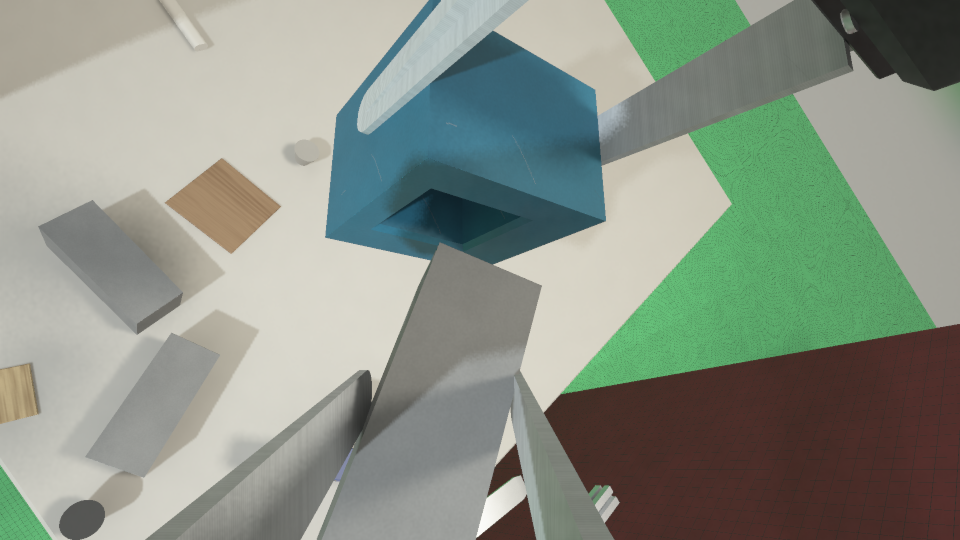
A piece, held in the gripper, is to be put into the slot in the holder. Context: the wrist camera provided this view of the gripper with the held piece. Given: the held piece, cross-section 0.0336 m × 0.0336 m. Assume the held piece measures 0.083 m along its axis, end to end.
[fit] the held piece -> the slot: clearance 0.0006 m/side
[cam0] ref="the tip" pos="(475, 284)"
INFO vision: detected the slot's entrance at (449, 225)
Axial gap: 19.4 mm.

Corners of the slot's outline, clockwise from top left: (378, 229), (433, 192), (524, 220), (462, 249)
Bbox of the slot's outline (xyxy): [378, 192, 524, 249]
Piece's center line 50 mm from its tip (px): (425, 434)
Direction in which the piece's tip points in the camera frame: [0.29, -0.83, 0.47]
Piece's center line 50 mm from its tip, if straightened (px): (475, 445)
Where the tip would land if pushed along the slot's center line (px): (475, 229)
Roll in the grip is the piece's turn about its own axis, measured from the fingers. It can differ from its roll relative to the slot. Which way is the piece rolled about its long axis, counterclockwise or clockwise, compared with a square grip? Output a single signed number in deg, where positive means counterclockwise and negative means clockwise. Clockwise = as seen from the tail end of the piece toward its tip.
-17
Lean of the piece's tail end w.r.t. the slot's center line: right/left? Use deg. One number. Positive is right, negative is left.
-17
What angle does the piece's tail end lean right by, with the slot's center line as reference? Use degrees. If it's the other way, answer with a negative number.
-17
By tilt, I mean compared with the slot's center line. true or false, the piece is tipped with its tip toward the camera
false
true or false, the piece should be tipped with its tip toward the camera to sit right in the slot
true
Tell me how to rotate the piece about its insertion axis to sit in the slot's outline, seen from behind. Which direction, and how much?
Clockwise, 21 degrees
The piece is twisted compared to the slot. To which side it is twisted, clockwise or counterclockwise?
Counterclockwise
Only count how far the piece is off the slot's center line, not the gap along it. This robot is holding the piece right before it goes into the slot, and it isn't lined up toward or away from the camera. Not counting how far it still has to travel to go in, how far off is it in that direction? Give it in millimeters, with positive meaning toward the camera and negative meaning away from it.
-4 mm
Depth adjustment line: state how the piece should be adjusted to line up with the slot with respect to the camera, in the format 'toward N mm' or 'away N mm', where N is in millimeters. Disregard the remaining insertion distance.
toward 4 mm
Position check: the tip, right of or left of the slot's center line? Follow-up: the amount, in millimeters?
Right, 9 mm
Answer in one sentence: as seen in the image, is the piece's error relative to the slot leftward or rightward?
Its error is rightward.
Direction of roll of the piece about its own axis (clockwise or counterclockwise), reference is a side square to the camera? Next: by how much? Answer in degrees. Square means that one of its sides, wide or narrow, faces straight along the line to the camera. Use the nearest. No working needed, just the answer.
Clockwise, 9°
